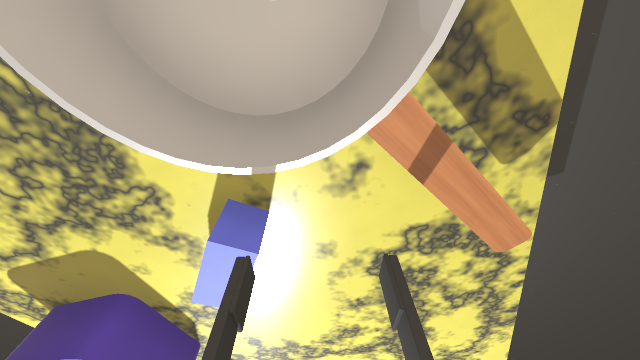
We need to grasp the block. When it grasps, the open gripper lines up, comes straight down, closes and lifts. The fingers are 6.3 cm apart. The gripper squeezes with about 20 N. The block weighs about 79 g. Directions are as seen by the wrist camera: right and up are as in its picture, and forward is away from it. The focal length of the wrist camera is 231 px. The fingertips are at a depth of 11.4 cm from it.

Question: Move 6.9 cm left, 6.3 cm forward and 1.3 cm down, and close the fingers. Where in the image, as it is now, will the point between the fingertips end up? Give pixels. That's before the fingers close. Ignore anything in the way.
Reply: (227, 252)

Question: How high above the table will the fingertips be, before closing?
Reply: 1.6 cm

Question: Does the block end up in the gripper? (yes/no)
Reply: yes

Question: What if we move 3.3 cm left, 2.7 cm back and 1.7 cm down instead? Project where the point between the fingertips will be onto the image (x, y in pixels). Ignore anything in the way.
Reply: (227, 337)

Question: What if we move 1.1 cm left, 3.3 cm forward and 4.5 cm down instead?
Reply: (299, 317)

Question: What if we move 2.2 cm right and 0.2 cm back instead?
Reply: (361, 267)

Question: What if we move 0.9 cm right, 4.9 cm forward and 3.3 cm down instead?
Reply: (330, 285)
